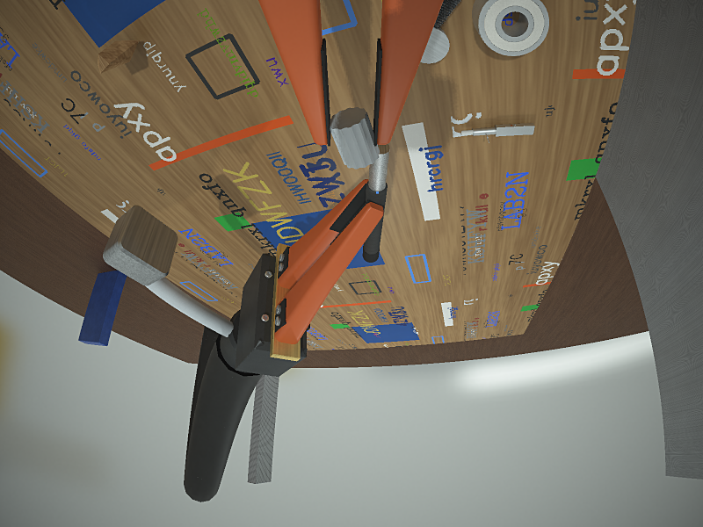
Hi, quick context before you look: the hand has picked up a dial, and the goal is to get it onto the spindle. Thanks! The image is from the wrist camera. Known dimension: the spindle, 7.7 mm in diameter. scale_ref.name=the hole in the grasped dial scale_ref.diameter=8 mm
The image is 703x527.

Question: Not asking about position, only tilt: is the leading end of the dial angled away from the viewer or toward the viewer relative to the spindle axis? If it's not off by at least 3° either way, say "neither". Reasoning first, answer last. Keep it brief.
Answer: Leading end at (361, 156)
10 mm back along its center line: (353, 135)
If it were straight, that would be at (362, 136)
The difference has a component of 2.4 px away from the viewer
At about 1.88 px/mm, that's 2.4 / 1.88 = 1.3 mm
Its tail end leans asin(1.3 / 10) = 7° that way, so its leading end points toward the viewer
=> toward
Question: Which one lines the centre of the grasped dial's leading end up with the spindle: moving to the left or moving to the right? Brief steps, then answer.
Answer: Leading end at (361, 156), spindle at (380, 147)
Gap along the axis ≈ 3.7 mm
Pushed straight on, it lands at (361, 163)
Its miss has a component of 17.8 px to the left
Scale that way ≈ 2.59 px/mm
Offset = 17.8 / 2.59 = 6.9 mm
=> right
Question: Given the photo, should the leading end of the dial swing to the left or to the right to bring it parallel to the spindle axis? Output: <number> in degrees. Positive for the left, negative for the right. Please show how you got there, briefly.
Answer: Leading end at (361, 156)
10 mm back along its center line: (353, 135)
If it were straight, that would be at (362, 136)
The difference has a component of 8.7 px to the left
At about 2.87 px/mm, that's 8.7 / 2.87 = 3.0 mm
Its tail end leans asin(3.0 / 10) = 17° that way, so its leading end points to the right
=> +17
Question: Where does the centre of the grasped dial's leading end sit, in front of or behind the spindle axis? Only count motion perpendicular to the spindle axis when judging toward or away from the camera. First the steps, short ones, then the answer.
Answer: Leading end at (361, 156), spindle at (380, 147)
Gap along the axis ≈ 3.7 mm
Pushed straight on, it lands at (361, 163)
Its miss has a component of 17.3 px toward the viewer
Scale that way ≈ 1.81 px/mm
Offset = 17.3 / 1.81 = 9.6 mm
=> in front
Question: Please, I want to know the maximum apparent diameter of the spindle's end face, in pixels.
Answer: 20
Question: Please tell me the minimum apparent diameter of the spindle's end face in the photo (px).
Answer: 13
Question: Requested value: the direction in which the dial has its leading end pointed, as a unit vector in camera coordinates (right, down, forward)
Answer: [0.30, 0.58, 0.75]
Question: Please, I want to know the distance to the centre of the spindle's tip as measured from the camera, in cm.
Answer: 13.8 cm
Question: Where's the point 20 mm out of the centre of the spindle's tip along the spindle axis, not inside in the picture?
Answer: (383, 107)
